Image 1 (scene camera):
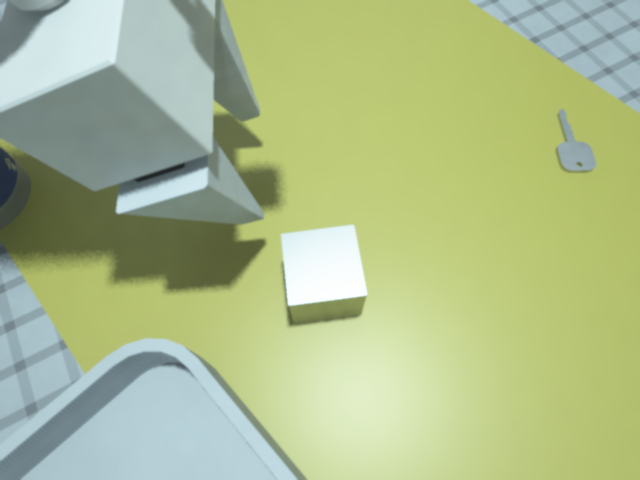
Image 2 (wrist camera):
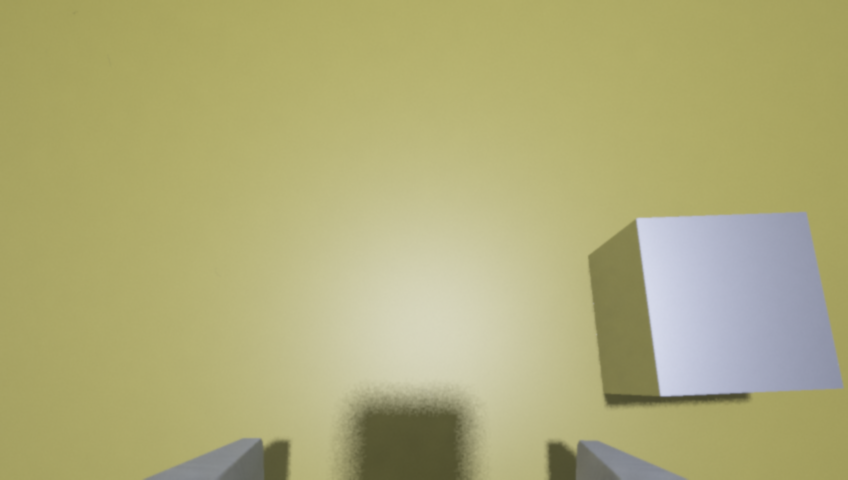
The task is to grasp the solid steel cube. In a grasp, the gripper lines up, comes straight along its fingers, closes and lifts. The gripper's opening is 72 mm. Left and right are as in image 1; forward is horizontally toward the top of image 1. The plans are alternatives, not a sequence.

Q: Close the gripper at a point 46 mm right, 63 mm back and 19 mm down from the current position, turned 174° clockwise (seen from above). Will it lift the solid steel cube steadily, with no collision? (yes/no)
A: yes

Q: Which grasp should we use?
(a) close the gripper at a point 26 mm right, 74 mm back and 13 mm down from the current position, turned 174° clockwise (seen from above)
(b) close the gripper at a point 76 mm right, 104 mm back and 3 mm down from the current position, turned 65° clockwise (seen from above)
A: (a)

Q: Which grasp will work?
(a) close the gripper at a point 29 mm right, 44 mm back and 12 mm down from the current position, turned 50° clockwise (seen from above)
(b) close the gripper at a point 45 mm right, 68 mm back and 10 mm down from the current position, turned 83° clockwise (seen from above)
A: (b)
